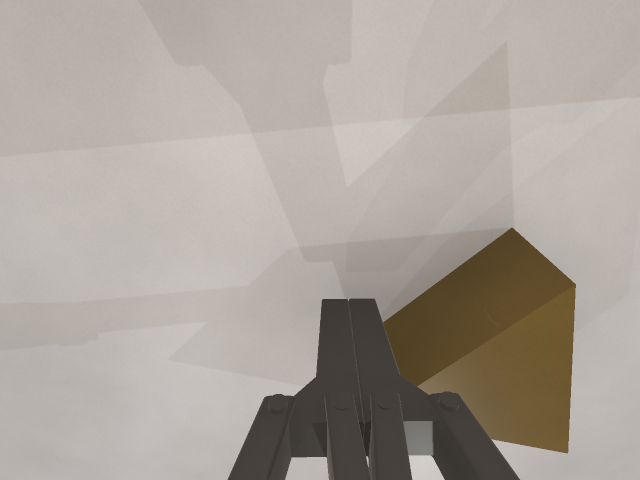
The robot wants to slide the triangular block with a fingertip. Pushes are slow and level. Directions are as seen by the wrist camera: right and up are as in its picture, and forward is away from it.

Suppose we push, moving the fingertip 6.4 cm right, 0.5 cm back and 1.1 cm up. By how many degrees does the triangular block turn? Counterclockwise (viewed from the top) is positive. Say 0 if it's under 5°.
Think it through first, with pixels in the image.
The push goes from [348, 313] to [536, 284].
In the image, it goes mostly right.
The center of mass is at [479, 352]. Projected to the push's height, it's at [474, 342].
The push's line passes above the center of mass.
Pushing right, above the center of mass, turns it clockwise.
Answer: -28

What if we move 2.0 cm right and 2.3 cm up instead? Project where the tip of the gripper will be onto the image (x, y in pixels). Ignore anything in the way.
[404, 248]

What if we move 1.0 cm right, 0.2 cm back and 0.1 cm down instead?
[378, 317]
